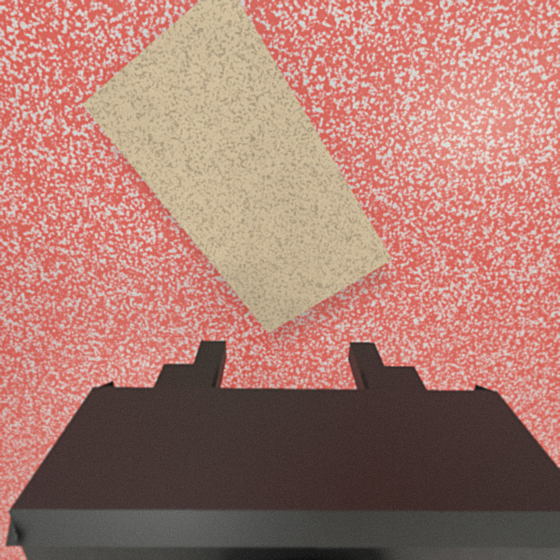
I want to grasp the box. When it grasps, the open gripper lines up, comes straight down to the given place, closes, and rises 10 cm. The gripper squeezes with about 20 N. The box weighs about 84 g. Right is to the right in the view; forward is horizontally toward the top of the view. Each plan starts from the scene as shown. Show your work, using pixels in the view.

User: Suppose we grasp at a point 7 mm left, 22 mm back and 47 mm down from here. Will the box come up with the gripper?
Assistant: Open fingertips: [227, 333] and [321, 334]
Their height above the table: 29 mm
Way in: clear.
Between the pads: nothing. They close 5 mm short of it.
Answer: No.

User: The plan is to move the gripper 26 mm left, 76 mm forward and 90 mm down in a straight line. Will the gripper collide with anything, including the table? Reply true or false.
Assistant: Path of the gripper's tip: [287, 348] to [242, 162]
Height above the table: 77 mm to -13 mm
After 72 mm, a finger hits the box at [328, 220].
Answer: true

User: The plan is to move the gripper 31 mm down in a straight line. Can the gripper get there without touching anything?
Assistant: Path of the gripper's tip: [287, 348] to [286, 315]
Height above the table: 77 mm to 45 mm
Nothing is in the way.
Answer: Yes.

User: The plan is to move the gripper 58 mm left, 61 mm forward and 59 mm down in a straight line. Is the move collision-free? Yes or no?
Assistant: Path of the gripper's tip: [287, 348] to [180, 194]
Height above the table: 77 mm to 18 mm
After 93 mm, a finger hits the box at [261, 203].
Answer: No
